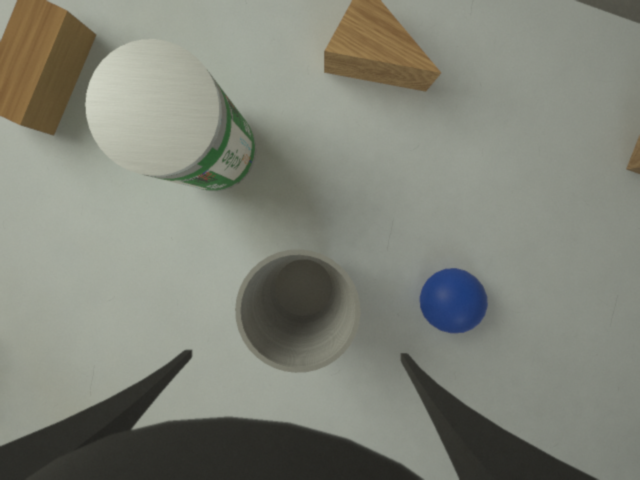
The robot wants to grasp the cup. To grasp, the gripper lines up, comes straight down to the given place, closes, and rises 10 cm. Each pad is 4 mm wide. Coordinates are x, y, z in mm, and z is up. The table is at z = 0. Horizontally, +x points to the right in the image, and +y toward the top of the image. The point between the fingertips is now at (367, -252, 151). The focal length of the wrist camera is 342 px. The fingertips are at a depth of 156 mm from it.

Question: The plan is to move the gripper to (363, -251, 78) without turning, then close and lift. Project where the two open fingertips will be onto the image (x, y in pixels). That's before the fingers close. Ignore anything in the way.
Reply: (226, 309) and (368, 311)

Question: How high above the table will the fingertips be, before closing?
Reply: 78 mm

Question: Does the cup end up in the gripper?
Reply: Yes

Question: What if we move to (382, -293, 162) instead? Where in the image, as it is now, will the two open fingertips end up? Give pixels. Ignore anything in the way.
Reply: (219, 456) and (439, 460)

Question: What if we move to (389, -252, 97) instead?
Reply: (261, 319) and (415, 321)

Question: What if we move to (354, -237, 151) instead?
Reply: (163, 321) and (372, 325)

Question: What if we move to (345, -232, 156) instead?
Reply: (137, 313) and (354, 317)

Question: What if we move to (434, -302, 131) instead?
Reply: (336, 432) and (517, 434)

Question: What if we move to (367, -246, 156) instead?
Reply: (188, 344) and (403, 348)

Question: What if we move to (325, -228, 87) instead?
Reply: (161, 278) and (310, 280)

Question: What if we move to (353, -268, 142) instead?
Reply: (170, 379) and (366, 382)
